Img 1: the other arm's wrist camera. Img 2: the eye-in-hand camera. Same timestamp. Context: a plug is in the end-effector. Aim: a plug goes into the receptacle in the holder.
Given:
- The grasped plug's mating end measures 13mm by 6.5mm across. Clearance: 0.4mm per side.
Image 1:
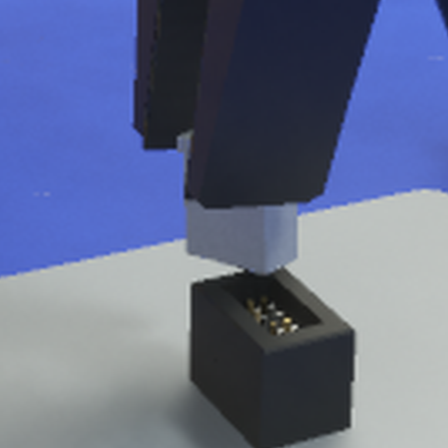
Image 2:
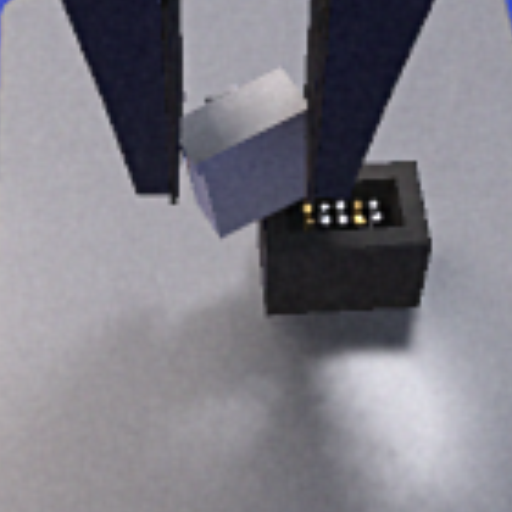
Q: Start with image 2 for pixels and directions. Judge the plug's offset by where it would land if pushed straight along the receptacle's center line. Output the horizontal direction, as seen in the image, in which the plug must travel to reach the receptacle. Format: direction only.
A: right
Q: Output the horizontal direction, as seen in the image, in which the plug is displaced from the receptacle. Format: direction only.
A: left
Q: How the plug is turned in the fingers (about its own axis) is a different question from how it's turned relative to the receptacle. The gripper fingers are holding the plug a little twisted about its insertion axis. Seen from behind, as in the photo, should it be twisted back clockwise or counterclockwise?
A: Clockwise
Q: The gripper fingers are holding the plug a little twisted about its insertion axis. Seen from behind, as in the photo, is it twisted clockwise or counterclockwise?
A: Counterclockwise
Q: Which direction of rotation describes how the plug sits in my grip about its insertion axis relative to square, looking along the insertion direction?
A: Counterclockwise
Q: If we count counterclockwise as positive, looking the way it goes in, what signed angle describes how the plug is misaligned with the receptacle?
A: 23°
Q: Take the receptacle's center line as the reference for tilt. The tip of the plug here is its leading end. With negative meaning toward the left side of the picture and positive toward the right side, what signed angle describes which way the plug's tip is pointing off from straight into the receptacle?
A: +7°
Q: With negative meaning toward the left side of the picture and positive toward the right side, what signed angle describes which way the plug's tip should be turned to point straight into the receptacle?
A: -7°
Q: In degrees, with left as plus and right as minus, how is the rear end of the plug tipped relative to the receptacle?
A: +7°
